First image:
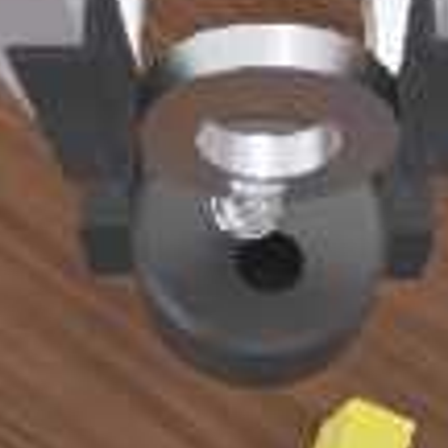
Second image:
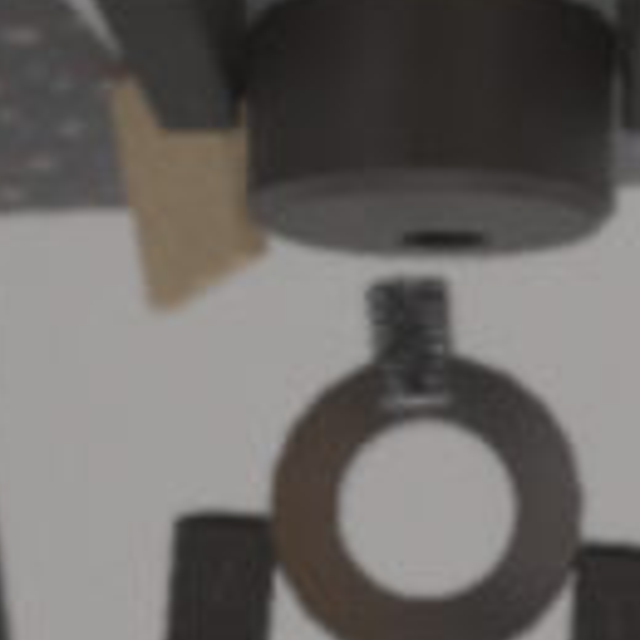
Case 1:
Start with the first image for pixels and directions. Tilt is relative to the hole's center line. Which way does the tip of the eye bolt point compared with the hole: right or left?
Left
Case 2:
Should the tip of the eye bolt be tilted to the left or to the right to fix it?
The tip should be tilted to the right.
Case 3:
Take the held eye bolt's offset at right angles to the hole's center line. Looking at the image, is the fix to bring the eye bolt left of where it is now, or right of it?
The fix is to bring it right.
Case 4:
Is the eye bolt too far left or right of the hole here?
left
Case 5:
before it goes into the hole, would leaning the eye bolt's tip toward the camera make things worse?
yes
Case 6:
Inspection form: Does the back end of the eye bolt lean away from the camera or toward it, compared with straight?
The back end leans 4° away from the camera.
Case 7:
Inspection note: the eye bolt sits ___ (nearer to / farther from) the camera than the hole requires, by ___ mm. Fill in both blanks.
Farther from, 4.2 mm
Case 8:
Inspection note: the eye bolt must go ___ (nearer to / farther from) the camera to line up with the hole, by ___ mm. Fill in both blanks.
Nearer to, 4.2 mm
